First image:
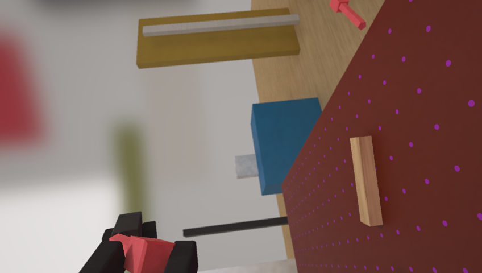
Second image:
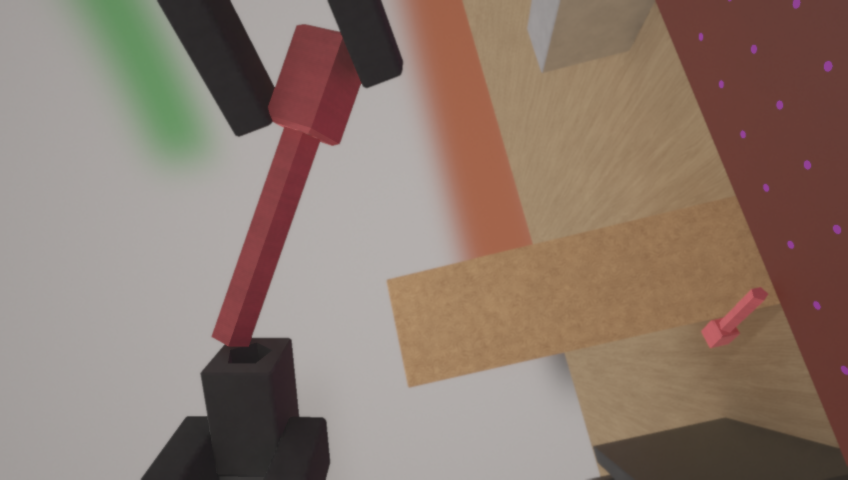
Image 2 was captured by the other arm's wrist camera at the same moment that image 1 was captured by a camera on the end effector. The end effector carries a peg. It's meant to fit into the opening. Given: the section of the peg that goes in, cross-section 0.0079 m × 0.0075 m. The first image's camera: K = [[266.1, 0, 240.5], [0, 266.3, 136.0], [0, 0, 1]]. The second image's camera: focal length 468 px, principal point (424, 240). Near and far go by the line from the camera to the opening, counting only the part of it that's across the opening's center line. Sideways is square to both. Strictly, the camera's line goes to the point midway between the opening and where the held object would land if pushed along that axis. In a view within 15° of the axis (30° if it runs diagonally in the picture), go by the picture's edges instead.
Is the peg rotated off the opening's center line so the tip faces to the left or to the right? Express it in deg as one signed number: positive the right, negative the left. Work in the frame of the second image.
-24

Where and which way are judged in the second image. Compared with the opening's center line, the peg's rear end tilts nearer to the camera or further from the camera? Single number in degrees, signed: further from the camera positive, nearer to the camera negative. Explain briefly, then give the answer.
If it were straight, the peg would be seen about 64° from end-on
It's seen about 70° from end-on
Its rear end leans 70 - 64 = 6° further from the camera, so its tip points nearer to the camera
Answer: 6

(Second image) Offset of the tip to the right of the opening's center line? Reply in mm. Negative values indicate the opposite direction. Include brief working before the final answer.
Tip at (230, 339), opening at (248, 353)
Gap along the axis ≈ 1.6 mm
Pushed straight in, it lands at (231, 346)
Its miss has a component of 15.7 px to the left
Scale that way ≈ 5.06 px/mm
Offset = 15.7 / 5.06 = 3.1 mm
Answer: -3.1

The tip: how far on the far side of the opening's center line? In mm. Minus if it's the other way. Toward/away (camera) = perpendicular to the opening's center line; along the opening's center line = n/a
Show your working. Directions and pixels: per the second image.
The second image: tip at (230, 339), opening at (248, 353)
The first image: tip at (116, 241), opening at (126, 243)
Let g be the gap along the axis, d the offset away from the second image's camera, and s the offset to the right in the second image
s ≈ -3.1 mm
In the second image it looks 3.7 mm out along the axis: 0.88 g + 0.47 d + 0.01 s = 3.7
In the first image it looks -0.6 mm out along the axis: 0.42 g - 0.67 d - 0.62 s = -0.6
Solving: g = 1.7 mm, d = 4.8 mm
Answer: 4.8

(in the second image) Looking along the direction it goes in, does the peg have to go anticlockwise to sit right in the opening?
Yes
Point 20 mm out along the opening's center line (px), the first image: (122, 261)
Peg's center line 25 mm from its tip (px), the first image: (127, 246)
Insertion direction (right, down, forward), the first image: [-0.30, -0.07, 0.95]
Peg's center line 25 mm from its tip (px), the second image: (268, 231)
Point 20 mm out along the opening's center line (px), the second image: (237, 264)
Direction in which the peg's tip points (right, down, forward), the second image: [-0.34, 0.94, 0.03]
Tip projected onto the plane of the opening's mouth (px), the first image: (116, 240)

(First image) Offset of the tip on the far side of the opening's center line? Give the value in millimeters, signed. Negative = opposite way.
-1.2

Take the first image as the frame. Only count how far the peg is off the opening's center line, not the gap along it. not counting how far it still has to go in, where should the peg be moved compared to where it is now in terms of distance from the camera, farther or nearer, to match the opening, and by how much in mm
farther, 1.2 mm

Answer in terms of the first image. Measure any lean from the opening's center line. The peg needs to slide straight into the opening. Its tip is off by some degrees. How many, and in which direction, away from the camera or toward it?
21 degrees, away from the camera.

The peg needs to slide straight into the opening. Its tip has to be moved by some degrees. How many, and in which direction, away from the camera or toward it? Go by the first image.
21 degrees, toward the camera.

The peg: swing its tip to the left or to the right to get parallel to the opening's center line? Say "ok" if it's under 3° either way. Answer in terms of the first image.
Right

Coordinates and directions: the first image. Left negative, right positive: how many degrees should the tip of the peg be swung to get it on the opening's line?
14°
